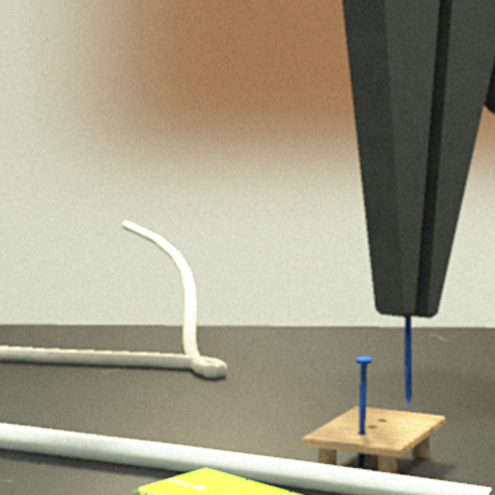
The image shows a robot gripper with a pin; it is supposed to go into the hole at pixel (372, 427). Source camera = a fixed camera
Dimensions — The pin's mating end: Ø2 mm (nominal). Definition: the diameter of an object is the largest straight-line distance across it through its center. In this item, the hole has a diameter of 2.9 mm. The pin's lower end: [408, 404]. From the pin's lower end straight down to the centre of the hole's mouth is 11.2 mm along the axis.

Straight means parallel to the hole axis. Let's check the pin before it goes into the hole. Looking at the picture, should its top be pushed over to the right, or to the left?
Right
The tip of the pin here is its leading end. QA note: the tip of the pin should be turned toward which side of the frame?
Left
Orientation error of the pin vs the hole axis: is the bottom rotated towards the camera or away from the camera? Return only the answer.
away
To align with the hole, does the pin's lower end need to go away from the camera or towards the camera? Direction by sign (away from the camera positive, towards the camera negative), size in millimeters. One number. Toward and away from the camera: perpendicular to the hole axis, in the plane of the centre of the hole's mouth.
17.1
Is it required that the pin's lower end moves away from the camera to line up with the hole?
yes
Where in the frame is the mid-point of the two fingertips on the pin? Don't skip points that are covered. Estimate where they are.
[405, 316]
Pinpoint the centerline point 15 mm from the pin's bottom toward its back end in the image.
[408, 355]
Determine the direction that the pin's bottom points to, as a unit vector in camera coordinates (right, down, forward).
[-0.03, 0.94, 0.34]
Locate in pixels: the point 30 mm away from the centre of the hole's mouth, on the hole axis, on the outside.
[375, 324]
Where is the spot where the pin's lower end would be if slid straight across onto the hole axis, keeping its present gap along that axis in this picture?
[373, 389]
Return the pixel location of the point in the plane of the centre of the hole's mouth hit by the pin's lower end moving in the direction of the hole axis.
[407, 444]
